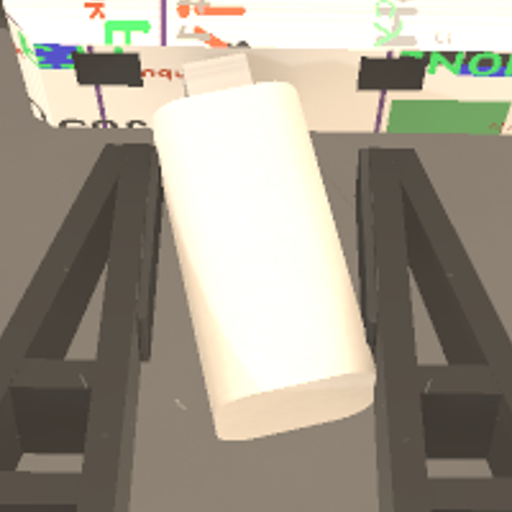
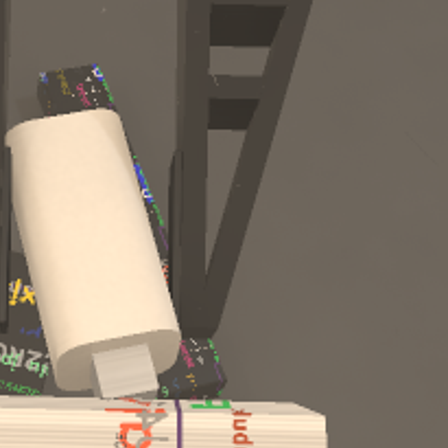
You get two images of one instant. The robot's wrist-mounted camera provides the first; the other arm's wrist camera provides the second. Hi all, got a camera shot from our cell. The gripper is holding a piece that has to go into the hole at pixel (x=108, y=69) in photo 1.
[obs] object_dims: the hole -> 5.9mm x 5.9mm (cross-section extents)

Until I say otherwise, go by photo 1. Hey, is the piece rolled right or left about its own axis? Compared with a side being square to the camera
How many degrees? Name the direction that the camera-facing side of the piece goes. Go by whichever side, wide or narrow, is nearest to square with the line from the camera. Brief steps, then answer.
Across its tip, its midline runs from [182, 80] to [244, 68]
Square to the camera, that would run from [183, 82] to [244, 66]
So it's rolled about 6° right
Answer: right, 6 degrees

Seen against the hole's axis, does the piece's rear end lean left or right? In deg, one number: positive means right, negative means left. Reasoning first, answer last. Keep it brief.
Tip at [213, 74]
30 mm back along its center line: [293, 393]
If it were straight, that would be at [202, 405]
The difference has a component of 89.4 px right
At about 12.75 px/mm, that's 89.4 / 12.75 = 7.0 mm
Its rear end leans asin(7.0 / 30) = 13° that way, so its tip points left
Answer: +13

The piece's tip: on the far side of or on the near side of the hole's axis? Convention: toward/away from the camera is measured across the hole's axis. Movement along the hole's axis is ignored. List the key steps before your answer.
Photo 1: tip at [213, 74], hole at [108, 69]
Photo 2: tip at [129, 405], hole at [223, 419]
Let g be the gap along the axis, d the offset away from photo 1's camera, and s the offset to the right in photo 1
s ≈ 9.4 mm
In photo 1 it looks -0.3 mm out along the axis: 0.87 g + 0.5 d - 0.02 s = -0.3
In photo 2 it looks 1.7 mm out along the axis: 0.91 g - 0.42 d + 0.03 s = 1.7
Solving: g = 0.8 mm, d = -1.6 mm
Answer: near side

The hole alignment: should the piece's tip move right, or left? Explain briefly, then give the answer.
Tip at [213, 74], hole at [108, 69]
Gap along the axis ≈ 0.9 mm
Pushed straight in, it lands at [214, 66]
Its miss has a component of 105.8 px right
Scale that way ≈ 11.31 px/mm
Offset = 105.8 / 11.31 = 9.4 mm
Answer: left

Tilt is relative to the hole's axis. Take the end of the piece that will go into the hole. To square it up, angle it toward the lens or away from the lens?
Toward the lens
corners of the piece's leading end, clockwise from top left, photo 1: [181, 63], [244, 51], [244, 85], [184, 96]
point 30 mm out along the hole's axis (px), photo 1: [83, 397]
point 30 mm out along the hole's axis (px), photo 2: [215, 169]
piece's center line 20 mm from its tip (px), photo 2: [84, 234]
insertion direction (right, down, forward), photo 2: [-0.02, 0.92, -0.39]
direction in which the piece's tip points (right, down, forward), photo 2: [0.22, 0.91, -0.35]
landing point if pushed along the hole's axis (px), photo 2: [129, 413]

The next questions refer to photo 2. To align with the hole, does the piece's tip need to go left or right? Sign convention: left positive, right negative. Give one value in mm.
-9.3

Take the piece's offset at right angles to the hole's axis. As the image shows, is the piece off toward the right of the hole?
No
